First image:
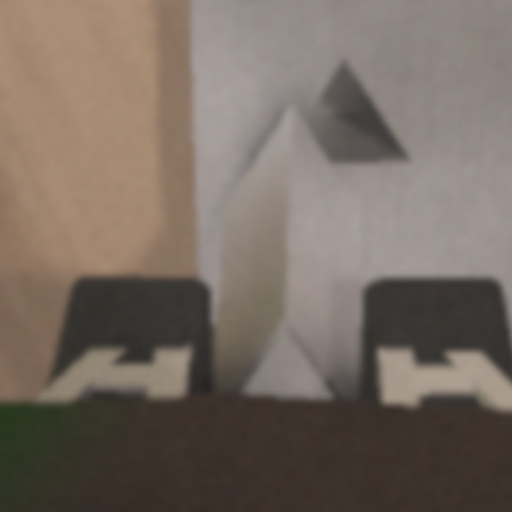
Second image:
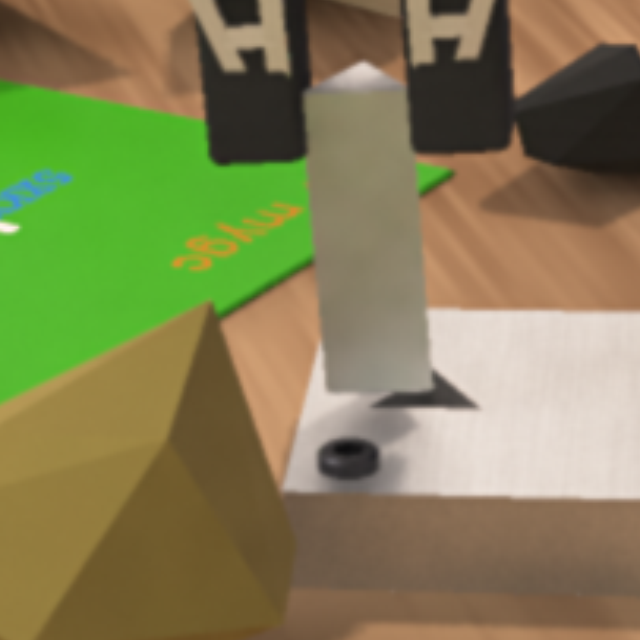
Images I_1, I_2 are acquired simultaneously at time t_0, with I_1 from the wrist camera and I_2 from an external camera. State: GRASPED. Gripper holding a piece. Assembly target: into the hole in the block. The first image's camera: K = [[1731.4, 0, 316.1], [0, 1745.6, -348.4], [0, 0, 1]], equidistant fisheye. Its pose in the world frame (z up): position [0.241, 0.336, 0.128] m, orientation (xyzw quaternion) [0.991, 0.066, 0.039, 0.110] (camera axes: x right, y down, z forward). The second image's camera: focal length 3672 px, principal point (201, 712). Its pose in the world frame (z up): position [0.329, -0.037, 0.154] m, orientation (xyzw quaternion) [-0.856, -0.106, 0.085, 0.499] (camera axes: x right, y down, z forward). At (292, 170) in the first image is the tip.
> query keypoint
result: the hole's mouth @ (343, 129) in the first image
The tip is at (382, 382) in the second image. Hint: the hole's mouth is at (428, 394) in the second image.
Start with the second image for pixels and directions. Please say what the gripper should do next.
Swing the piece's tail end 3.4° to the right, pivoting on its tip. Shift the piece 4.3 mm to the right and 1.9 mm away from the viewer. Then slide it straight in.

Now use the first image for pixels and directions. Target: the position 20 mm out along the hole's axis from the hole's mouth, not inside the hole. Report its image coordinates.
(366, 270)

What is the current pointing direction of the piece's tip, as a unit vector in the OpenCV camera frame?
[0.00, -0.20, 0.98]

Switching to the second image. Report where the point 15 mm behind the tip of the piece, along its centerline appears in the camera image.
(370, 232)

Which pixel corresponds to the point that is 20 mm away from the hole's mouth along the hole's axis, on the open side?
(426, 196)

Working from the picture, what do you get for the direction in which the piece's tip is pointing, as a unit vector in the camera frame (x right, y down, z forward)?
[0.10, 0.89, 0.46]

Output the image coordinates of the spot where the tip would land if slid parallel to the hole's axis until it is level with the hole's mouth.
(382, 403)

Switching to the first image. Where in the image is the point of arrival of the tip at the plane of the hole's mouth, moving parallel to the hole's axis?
(290, 156)
